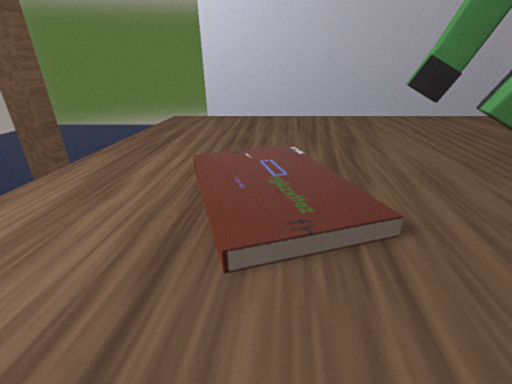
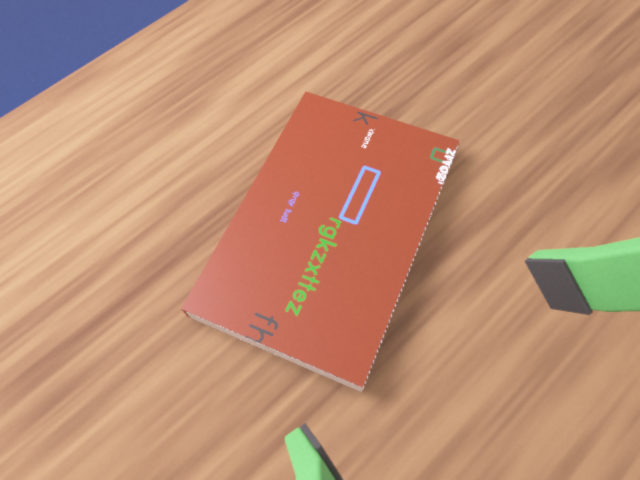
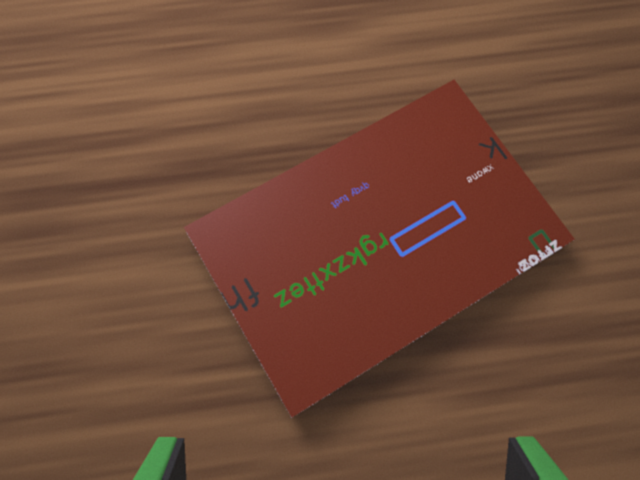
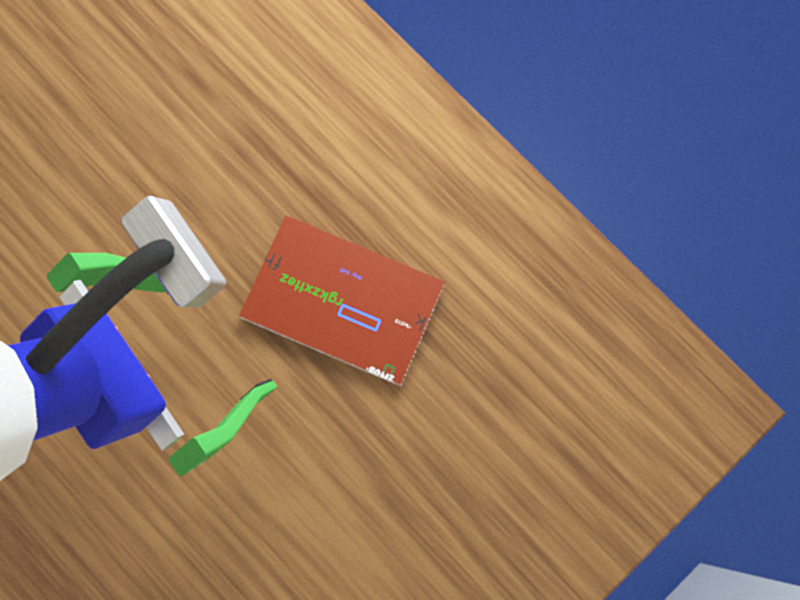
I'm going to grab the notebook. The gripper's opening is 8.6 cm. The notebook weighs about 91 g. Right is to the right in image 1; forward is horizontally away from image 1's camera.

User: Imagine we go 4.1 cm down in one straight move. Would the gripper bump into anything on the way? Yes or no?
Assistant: No
